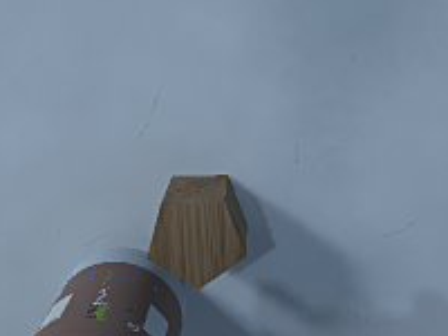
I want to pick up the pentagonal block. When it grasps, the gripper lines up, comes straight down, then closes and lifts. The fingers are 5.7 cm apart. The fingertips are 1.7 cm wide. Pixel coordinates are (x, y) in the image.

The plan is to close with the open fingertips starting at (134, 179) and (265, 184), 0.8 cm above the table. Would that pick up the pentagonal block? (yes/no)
yes
